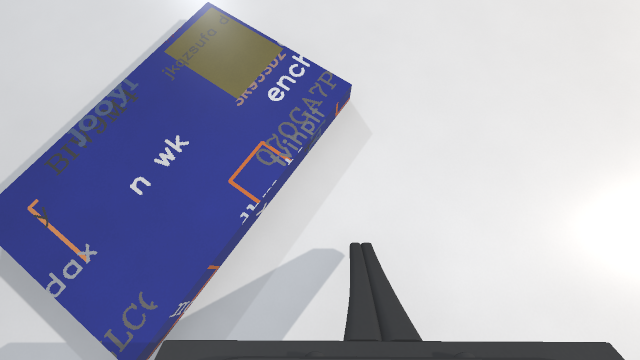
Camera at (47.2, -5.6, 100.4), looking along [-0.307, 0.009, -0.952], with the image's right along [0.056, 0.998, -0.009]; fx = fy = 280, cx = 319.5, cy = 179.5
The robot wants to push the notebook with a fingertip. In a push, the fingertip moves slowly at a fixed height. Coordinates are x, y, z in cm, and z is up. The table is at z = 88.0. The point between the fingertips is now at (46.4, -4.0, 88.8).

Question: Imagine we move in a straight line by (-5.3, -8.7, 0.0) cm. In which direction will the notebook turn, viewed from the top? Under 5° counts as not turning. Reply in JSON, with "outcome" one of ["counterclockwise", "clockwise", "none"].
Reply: {"outcome": "none"}

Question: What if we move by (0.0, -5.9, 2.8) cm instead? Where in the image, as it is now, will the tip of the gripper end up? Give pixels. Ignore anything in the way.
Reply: (181, 250)
